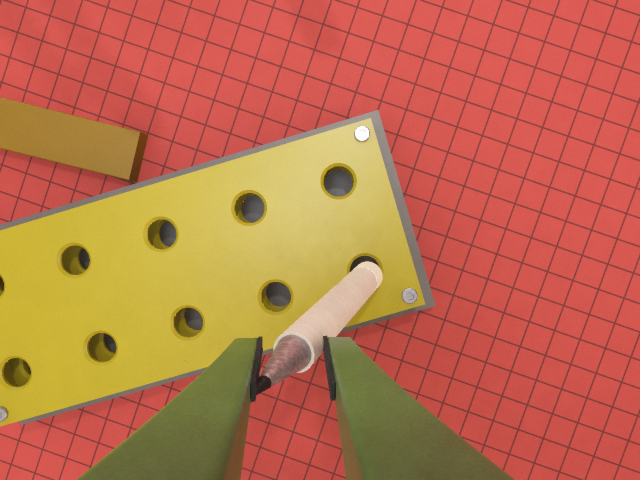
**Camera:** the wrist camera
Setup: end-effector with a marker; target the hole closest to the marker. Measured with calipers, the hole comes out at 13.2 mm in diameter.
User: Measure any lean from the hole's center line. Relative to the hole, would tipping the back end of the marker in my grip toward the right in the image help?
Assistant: Yes
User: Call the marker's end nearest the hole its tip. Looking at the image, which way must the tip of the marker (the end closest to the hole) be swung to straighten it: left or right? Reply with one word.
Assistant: left
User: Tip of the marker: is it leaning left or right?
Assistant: Right.
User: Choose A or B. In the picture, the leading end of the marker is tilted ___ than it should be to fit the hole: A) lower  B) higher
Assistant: B
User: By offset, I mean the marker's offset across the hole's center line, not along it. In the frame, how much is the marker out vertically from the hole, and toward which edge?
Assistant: 0.7 mm, toward the bottom edge
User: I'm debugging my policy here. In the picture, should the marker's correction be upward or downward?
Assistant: Upward
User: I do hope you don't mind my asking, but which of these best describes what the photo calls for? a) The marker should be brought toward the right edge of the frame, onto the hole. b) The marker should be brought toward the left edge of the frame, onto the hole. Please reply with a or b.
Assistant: b
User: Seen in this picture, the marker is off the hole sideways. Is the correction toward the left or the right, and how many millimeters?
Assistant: Toward the left, 1.1 mm
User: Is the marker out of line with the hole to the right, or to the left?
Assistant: right
